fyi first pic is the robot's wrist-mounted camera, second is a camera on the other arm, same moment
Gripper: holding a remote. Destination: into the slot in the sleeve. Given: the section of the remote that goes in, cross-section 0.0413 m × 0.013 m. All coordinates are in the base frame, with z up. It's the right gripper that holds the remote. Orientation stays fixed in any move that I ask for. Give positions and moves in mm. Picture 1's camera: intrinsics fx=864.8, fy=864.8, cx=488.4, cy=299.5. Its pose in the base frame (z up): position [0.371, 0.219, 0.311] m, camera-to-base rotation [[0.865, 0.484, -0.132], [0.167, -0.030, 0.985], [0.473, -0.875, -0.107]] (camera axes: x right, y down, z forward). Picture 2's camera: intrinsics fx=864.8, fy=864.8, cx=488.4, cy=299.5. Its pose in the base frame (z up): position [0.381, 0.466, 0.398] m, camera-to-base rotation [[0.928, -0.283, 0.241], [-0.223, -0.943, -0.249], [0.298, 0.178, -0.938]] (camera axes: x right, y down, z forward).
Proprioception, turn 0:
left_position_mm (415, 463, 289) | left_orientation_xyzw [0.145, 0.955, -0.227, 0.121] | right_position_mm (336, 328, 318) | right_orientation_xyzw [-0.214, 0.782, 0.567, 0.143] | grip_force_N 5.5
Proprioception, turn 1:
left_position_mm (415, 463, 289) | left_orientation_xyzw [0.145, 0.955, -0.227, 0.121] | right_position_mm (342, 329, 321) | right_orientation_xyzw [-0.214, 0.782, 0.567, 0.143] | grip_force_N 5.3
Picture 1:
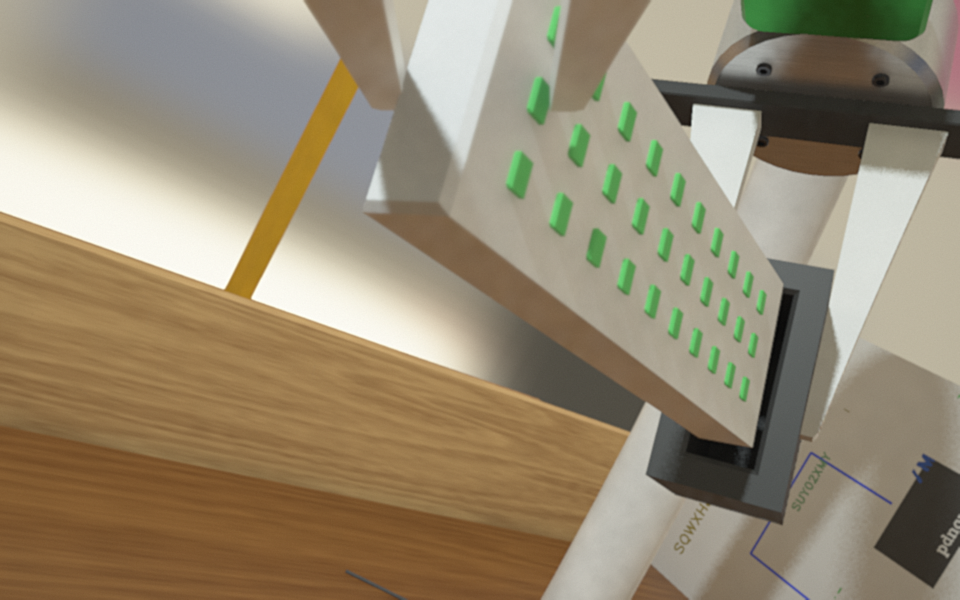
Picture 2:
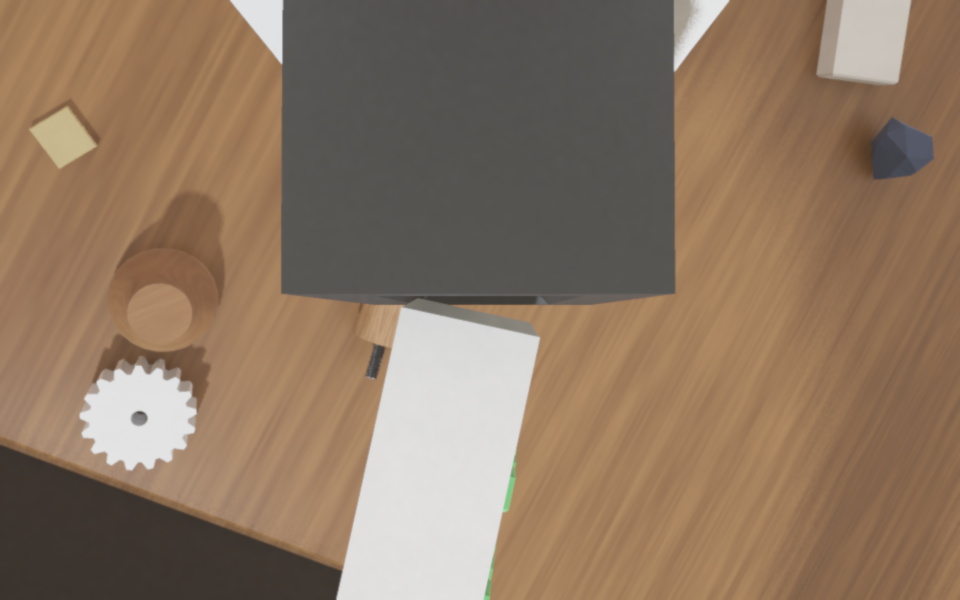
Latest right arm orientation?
[-0.214, 0.782, 0.567, 0.143]
